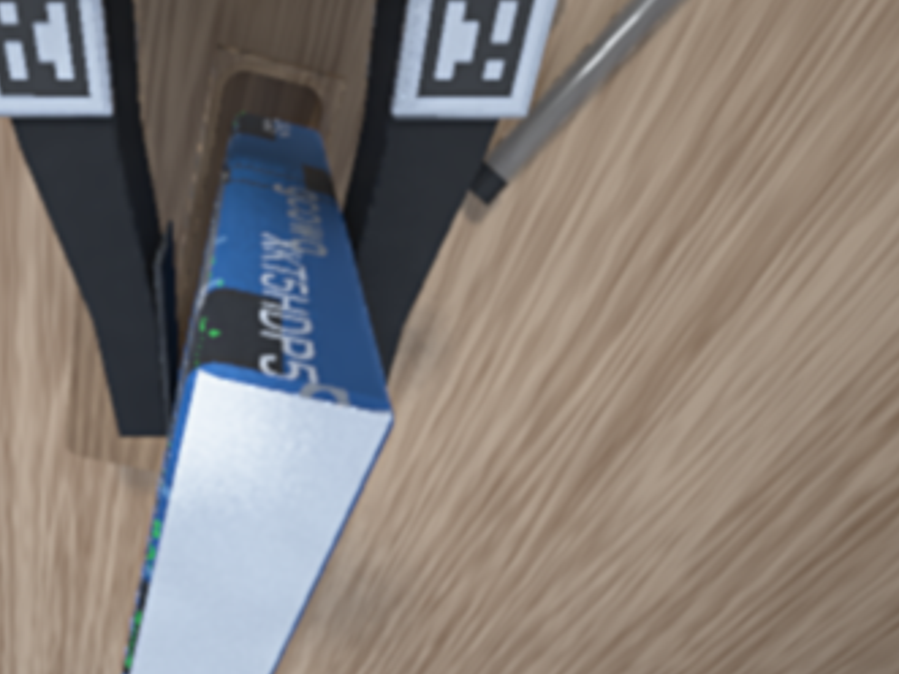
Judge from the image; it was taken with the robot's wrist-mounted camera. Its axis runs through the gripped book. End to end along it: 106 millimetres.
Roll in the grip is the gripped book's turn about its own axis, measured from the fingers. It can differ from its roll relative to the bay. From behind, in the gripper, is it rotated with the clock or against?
with
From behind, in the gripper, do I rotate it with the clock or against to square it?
against
